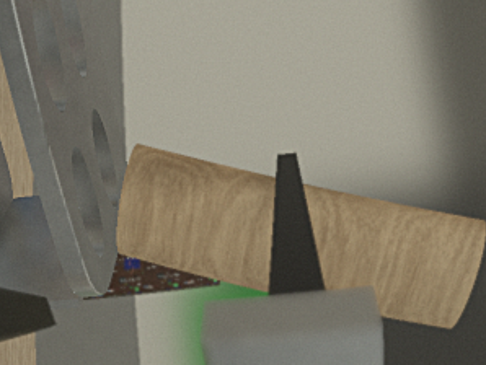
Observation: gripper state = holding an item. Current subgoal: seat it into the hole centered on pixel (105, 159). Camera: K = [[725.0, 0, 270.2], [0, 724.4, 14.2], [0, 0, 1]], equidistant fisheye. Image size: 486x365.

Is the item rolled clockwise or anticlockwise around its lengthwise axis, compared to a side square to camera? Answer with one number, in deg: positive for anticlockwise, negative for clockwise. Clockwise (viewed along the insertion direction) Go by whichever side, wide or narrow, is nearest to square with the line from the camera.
32
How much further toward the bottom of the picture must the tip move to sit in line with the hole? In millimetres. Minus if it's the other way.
-12
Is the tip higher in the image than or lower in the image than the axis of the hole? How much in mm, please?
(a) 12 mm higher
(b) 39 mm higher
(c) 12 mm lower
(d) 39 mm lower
c
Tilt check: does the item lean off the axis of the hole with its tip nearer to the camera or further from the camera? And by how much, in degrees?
Further, 2°
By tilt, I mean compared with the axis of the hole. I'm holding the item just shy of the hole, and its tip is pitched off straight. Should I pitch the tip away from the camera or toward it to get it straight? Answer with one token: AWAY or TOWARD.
TOWARD
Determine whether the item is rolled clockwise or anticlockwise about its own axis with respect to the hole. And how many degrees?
0°
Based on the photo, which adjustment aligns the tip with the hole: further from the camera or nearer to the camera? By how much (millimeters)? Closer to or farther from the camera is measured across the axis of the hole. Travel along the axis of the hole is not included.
Further, 33 mm
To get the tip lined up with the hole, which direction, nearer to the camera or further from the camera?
Further
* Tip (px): (128, 200)
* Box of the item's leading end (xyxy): [116, 143, 140, 253]
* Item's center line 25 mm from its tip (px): (221, 224)
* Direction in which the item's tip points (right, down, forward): [-0.97, -0.21, 0.09]
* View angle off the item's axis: 77°
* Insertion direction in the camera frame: [-0.99, 0.16, -0.01]
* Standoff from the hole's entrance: 13 mm
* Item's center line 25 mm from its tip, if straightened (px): (223, 187)
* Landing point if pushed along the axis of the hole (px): (81, 205)
